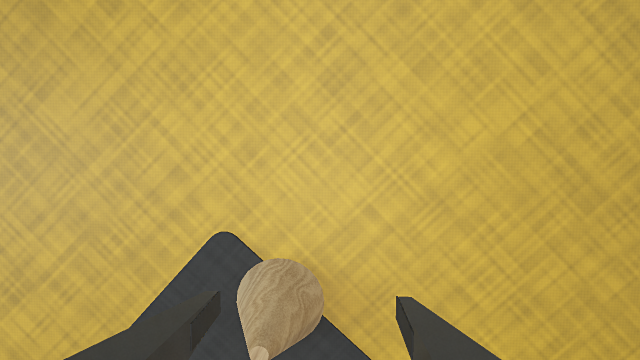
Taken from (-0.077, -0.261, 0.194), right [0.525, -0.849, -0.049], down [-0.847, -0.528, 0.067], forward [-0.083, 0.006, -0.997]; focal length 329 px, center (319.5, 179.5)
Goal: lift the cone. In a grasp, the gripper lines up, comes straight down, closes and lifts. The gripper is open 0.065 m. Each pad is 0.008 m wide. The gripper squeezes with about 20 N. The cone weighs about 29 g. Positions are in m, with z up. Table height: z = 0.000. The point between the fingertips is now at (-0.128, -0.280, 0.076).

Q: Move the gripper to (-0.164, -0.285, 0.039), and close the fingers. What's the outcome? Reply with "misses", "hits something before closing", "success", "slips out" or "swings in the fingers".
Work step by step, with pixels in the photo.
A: Open fingertips: (219, 333) and (351, 338)
Their height above the table: 0.039 m
Way in: clear.
The fingers overlap it by 0.016 m from their tips.
Width at the pads: 0.020 m
Once gripped, the pads press on it about 20° from head-on.
Weight: about 29 g
Center of mass: (275, 314), 0.001 m horizontally from the middle of where it's gripped
The pads can hold that.
Answer: success

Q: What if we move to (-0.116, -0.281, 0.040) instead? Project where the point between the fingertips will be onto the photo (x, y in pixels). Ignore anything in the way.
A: (328, 251)
